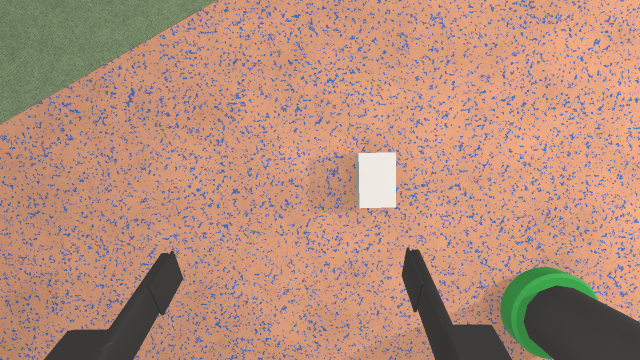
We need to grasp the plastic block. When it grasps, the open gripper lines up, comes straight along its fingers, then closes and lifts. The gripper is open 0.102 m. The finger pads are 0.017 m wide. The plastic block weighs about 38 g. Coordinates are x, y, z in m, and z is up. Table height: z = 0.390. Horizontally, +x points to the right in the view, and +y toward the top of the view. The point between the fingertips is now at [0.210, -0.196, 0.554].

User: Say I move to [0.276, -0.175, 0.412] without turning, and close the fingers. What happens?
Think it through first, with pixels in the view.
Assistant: Open fingertips: [322, 188] and [428, 186]
Their height above the table: 0.022 m
Way in: clear.
The fingers overlap it by 0.005 m from their tips.
Width at the pads: 0.034 m
Once gripped, the pads press on it head-on.
Weight: about 38 g
Center of mass: [375, 179]
The pads can hold that.
Answer: It's held firmly, and lifts cleanly.

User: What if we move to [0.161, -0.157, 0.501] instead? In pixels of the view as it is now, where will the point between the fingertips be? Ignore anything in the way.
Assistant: [222, 172]

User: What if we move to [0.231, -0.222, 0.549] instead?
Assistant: [336, 312]

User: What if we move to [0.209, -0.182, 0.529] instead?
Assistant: [294, 220]

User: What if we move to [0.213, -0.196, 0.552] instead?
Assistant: [298, 261]

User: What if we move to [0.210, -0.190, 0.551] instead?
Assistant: [291, 248]

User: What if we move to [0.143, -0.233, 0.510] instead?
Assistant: [192, 294]

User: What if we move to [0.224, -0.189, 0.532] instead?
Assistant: [322, 234]

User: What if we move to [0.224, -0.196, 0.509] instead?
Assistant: [321, 236]
